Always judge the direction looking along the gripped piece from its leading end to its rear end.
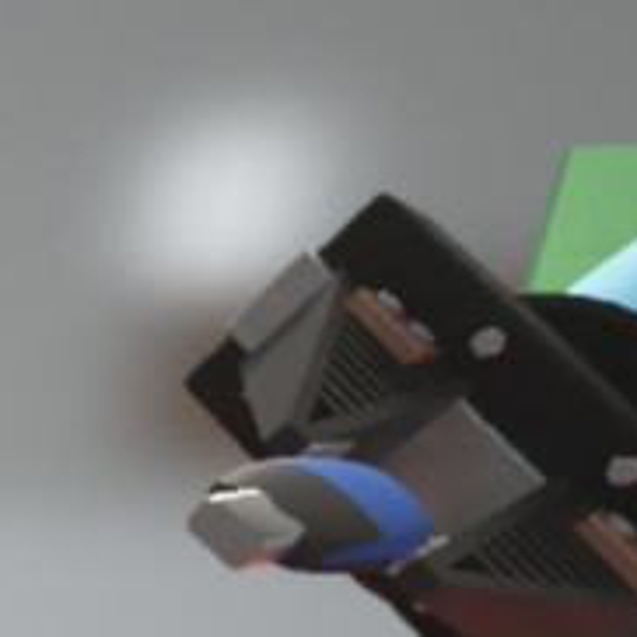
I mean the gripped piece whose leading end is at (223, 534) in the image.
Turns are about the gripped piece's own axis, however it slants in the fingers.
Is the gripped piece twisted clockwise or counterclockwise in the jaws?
counterclockwise
